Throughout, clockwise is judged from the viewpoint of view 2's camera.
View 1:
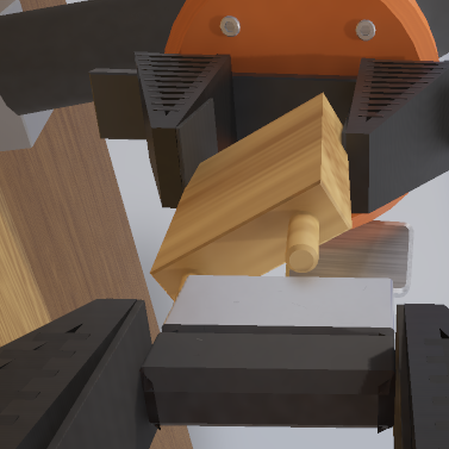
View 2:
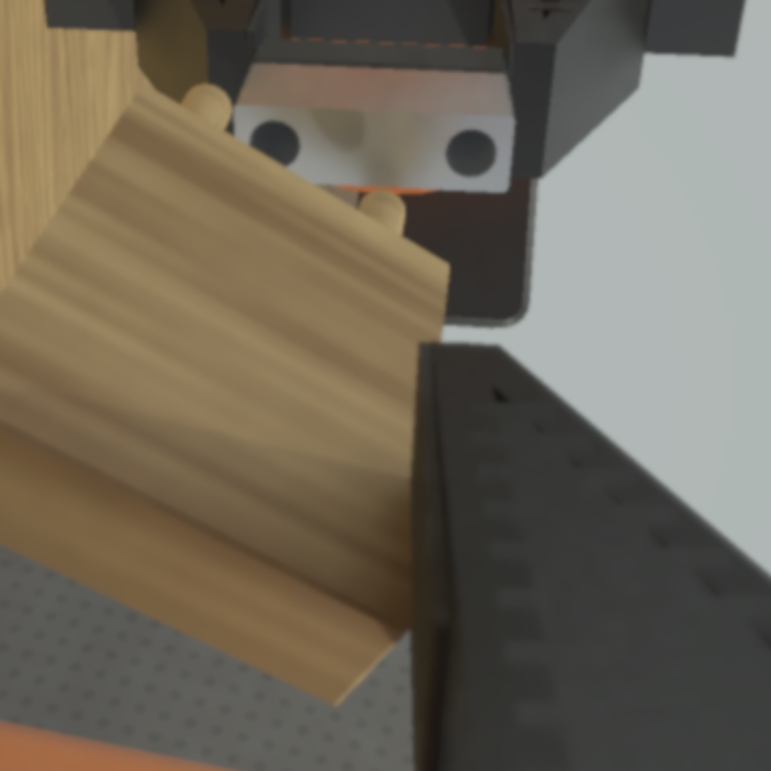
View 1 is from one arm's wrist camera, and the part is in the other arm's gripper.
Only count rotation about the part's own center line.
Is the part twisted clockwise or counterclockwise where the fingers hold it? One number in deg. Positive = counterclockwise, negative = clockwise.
-29

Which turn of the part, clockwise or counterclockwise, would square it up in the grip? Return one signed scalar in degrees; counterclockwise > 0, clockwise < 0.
29
